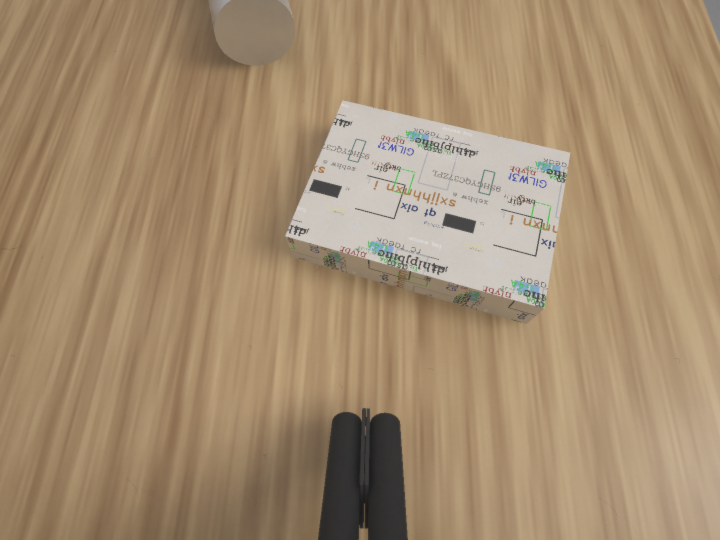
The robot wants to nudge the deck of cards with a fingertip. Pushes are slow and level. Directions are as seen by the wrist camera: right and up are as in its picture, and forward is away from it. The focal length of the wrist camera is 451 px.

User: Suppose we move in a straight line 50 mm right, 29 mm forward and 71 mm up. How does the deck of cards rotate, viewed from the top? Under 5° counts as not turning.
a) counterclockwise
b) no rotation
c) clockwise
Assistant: a

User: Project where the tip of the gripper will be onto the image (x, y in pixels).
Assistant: (494, 218)

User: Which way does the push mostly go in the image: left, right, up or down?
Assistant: up

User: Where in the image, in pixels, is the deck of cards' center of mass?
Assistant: (429, 205)
